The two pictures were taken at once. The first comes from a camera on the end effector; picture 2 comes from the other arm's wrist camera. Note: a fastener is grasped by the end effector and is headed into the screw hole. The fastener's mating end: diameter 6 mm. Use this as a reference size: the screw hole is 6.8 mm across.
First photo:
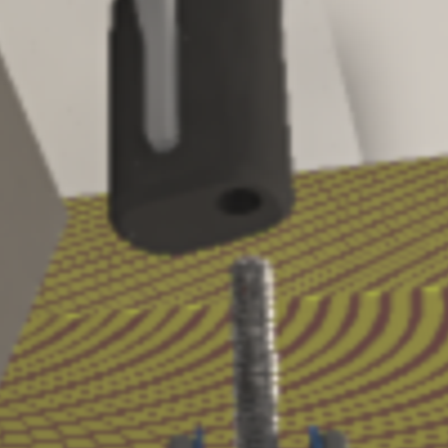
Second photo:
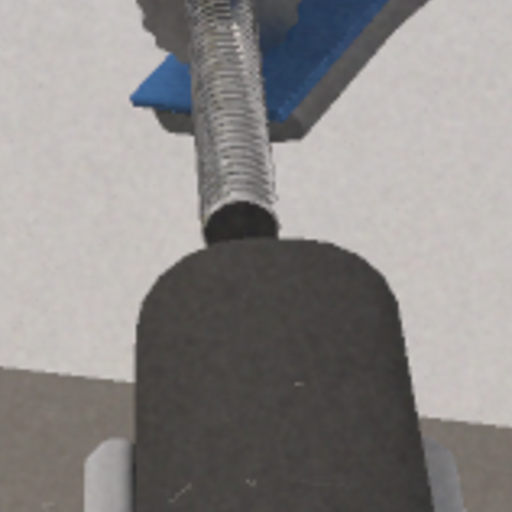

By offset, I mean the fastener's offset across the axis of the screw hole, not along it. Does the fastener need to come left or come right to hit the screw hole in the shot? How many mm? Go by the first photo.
Left, 1.1 mm
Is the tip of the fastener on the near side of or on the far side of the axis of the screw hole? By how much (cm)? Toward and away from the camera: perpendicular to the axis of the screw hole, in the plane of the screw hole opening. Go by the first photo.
0.34 cm to the far side
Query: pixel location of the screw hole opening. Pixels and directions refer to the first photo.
(238, 202)
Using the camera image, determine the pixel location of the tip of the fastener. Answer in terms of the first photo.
(249, 267)
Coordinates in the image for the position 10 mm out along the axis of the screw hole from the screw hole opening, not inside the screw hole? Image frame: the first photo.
(241, 261)
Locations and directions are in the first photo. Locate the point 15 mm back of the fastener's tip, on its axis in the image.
(253, 360)
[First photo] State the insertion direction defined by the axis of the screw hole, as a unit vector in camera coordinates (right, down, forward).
[0.00, -0.88, 0.48]
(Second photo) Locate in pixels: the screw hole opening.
(297, 303)
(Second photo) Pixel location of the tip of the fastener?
(240, 231)
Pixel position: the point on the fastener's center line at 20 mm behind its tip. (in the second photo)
(228, 91)
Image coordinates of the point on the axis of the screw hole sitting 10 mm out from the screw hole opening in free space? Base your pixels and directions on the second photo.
(288, 221)
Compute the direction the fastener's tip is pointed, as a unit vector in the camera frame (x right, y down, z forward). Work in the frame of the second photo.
[0.09, 0.52, -0.85]
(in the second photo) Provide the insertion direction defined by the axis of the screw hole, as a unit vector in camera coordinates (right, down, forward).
[0.08, 0.53, -0.85]
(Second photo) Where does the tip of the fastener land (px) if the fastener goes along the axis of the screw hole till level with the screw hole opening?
(246, 304)
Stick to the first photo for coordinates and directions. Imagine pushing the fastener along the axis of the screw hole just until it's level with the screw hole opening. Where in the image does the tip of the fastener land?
(247, 215)
